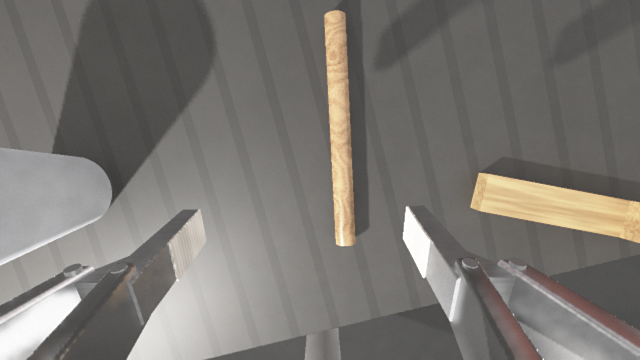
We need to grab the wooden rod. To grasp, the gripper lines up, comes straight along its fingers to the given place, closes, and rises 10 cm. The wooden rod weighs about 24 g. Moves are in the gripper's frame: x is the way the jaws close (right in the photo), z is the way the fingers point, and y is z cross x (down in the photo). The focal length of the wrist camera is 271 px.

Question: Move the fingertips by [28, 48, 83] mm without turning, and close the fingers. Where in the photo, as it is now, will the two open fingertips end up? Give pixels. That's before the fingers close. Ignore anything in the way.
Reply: [285, 224] and [404, 222]

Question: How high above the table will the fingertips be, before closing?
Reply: 8 mm

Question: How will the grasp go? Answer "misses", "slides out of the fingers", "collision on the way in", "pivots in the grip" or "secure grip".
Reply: secure grip

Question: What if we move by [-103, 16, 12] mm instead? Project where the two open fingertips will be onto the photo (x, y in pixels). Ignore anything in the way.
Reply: [36, 243] and [211, 240]

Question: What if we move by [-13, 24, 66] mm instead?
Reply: [226, 209] and [359, 207]

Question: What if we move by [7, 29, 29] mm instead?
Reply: [240, 241] and [397, 238]

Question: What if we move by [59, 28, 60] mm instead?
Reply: [321, 215] and [457, 212]

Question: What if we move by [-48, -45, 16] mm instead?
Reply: [105, 131] and [306, 127]

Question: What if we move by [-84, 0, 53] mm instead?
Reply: [113, 188] and [259, 186]

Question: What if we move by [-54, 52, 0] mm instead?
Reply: [126, 307] and [301, 305]

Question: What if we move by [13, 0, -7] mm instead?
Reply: [225, 233] and [437, 229]
